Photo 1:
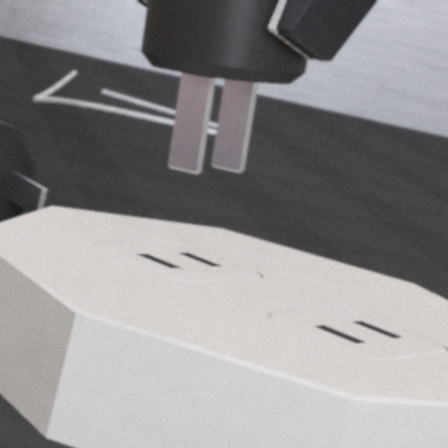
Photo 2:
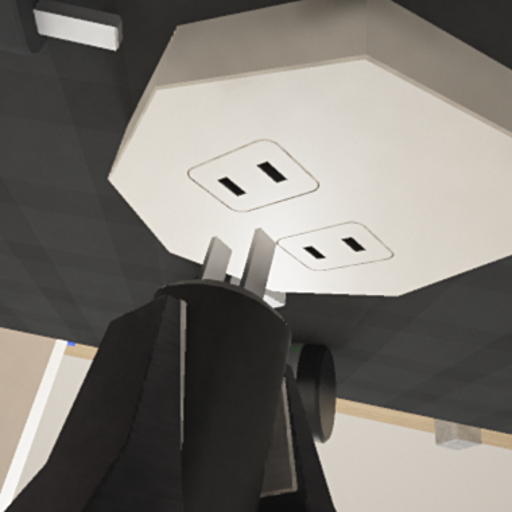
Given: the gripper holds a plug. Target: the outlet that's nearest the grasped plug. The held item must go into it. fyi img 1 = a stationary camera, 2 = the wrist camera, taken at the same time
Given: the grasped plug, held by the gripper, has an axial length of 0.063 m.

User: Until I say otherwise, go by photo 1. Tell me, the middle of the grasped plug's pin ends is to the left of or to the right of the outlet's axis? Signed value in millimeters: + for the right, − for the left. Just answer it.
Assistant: +0.5
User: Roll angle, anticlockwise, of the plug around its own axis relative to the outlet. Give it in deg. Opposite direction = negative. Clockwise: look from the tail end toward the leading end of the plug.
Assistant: -2
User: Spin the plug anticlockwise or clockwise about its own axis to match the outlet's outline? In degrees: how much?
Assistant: anticlockwise, 2°
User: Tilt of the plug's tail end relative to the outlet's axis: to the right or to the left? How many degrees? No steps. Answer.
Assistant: left, 6°
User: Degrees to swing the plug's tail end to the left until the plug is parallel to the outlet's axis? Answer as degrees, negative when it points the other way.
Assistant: -6
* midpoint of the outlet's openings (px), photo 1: x=179, y=260
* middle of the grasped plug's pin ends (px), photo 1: x=206, y=170
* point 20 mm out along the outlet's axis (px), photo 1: x=208, y=152
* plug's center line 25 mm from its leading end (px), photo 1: x=228, y=27
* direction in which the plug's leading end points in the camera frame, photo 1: [-0.12, 0.96, 0.26]
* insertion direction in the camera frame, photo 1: [-0.22, 0.93, 0.28]
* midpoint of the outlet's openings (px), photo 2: x=251, y=179
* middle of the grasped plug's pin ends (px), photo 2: x=243, y=238
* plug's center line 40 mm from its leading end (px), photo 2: x=189, y=424
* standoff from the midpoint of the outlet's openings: 16.8 mm
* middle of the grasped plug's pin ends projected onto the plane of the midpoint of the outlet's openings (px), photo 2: x=254, y=179
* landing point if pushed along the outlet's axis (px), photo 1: x=182, y=260
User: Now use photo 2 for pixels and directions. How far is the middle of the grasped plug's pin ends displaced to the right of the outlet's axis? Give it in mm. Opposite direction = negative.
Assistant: +0.6
